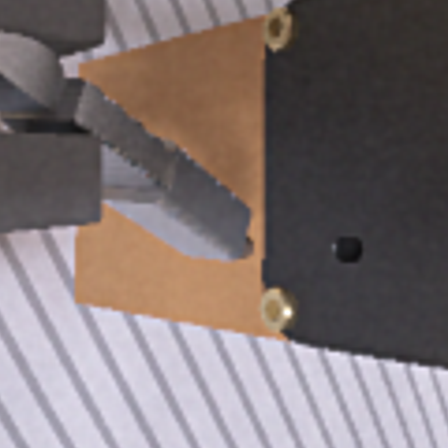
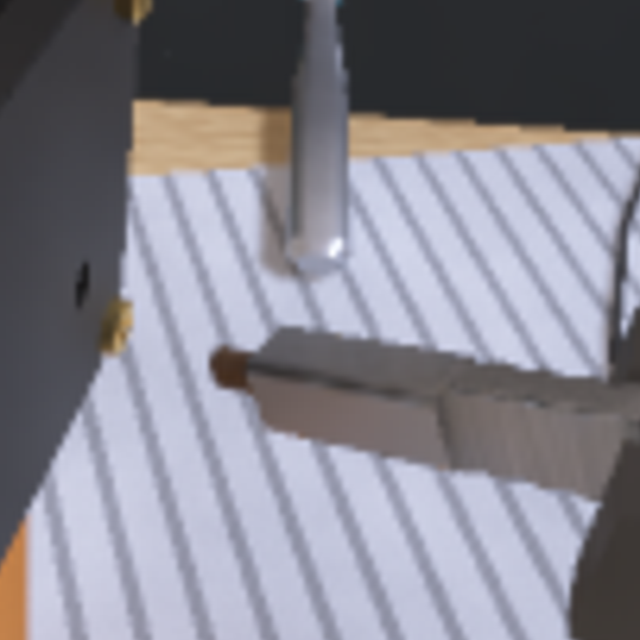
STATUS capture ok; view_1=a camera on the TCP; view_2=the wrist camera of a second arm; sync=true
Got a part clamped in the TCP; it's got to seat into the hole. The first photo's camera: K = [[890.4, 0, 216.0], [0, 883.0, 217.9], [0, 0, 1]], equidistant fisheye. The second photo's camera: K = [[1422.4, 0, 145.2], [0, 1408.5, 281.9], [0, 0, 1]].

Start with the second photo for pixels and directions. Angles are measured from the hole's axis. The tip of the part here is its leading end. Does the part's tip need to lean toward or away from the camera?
It needs to lean toward the camera.
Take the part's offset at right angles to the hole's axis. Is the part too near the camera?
No
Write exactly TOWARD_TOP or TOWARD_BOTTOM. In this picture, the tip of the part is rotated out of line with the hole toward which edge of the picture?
TOWARD_BOTTOM
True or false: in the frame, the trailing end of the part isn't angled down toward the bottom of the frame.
True
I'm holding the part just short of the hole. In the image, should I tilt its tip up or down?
Up
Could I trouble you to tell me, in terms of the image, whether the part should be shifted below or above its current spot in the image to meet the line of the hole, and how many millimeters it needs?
Above, 5 mm
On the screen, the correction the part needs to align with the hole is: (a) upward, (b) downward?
(a) upward
